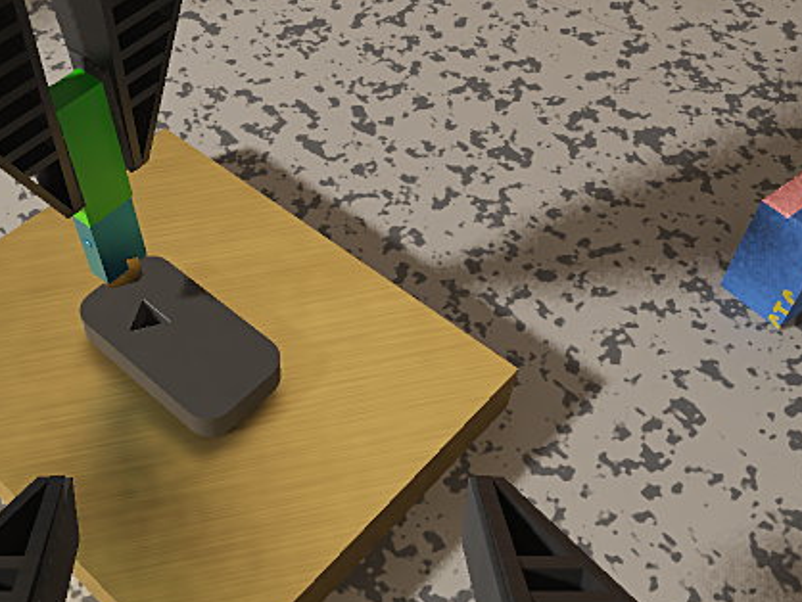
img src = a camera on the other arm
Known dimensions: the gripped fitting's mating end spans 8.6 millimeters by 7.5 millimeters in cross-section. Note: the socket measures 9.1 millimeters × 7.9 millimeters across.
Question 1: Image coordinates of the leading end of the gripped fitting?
(124,279)
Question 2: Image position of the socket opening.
(147,317)
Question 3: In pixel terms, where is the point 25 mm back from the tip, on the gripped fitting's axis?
(100,201)
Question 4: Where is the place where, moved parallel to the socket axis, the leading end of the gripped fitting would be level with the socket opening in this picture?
(129,304)
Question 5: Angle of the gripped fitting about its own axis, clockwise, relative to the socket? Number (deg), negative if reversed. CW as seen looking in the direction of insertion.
-1
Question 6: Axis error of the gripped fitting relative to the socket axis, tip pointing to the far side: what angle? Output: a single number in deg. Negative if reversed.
-2
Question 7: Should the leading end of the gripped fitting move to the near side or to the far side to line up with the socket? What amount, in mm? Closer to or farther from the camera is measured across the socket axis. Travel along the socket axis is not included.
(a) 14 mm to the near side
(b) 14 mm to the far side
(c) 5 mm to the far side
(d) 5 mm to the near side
d
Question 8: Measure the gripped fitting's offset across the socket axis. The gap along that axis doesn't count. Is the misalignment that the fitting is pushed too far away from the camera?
Yes
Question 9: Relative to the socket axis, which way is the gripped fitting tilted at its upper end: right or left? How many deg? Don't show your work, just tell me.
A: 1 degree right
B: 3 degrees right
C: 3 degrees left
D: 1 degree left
C
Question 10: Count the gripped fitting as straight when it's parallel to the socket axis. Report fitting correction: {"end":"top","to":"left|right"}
{"end":"top","to":"right"}
